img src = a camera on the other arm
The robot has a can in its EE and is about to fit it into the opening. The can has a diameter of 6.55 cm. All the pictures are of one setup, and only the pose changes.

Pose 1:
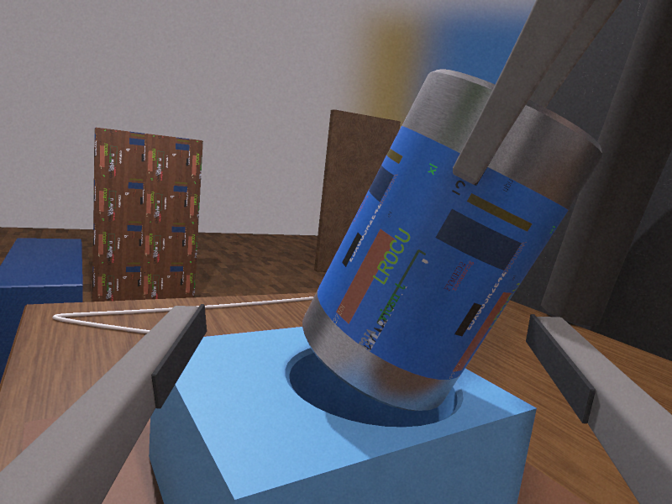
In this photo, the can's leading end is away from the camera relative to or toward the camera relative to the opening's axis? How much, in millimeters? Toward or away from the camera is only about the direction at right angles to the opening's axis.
5.5 mm toward
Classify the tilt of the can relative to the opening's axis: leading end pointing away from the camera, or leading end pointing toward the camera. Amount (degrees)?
3.9° away
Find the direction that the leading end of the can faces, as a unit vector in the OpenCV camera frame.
[-0.44, 0.86, 0.27]

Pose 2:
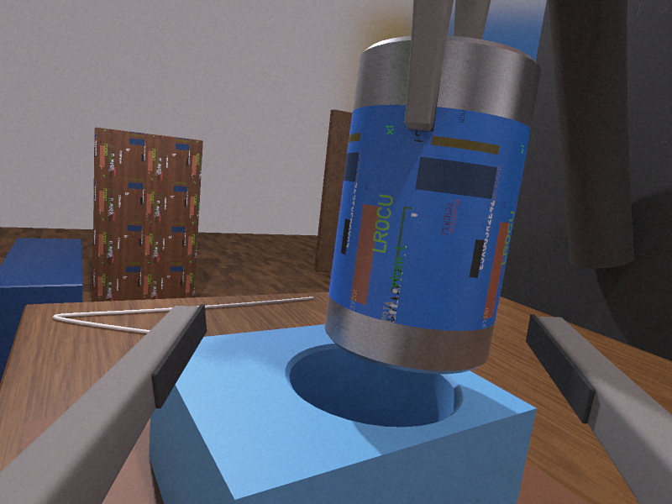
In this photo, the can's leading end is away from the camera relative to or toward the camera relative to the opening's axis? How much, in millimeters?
6.5 mm toward
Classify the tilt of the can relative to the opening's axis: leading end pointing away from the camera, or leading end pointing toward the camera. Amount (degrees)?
2.3° toward
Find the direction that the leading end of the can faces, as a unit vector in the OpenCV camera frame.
[-0.13, 0.98, 0.14]
